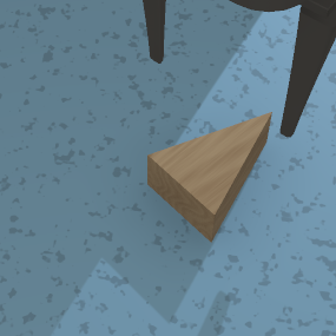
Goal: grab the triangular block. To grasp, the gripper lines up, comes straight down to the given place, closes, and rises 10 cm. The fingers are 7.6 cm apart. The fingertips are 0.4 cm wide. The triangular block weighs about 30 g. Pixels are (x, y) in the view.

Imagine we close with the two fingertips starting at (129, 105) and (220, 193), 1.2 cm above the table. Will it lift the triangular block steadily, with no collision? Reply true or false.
false
